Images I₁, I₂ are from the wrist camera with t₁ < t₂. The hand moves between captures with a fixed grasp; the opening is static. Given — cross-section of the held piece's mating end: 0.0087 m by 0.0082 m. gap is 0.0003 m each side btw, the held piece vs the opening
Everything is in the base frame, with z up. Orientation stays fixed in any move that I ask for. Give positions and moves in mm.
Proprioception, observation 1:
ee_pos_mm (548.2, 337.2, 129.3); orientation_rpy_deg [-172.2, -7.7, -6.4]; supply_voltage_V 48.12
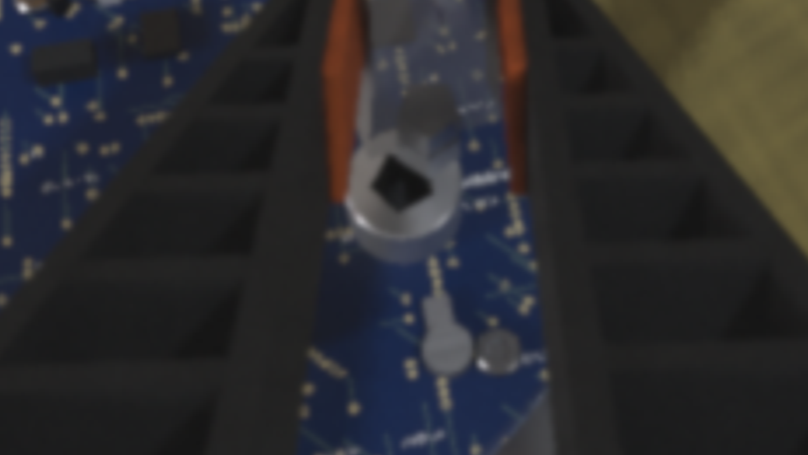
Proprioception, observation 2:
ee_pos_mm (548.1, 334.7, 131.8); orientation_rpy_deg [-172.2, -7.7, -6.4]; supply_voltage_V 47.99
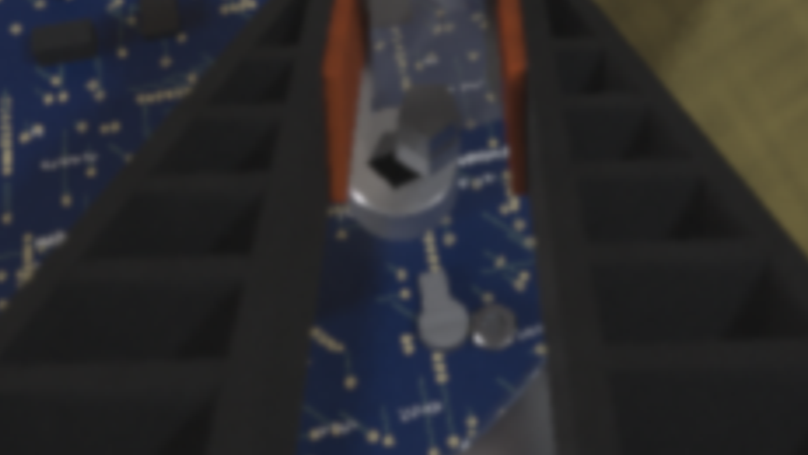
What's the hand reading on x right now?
548.1 mm
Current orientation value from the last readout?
[-172.2, -7.7, -6.4]
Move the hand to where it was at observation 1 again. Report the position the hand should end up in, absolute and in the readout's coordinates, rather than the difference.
(548.2, 337.2, 129.3)
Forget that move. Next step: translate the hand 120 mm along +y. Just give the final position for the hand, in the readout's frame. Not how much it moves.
(548.1, 454.7, 131.8)
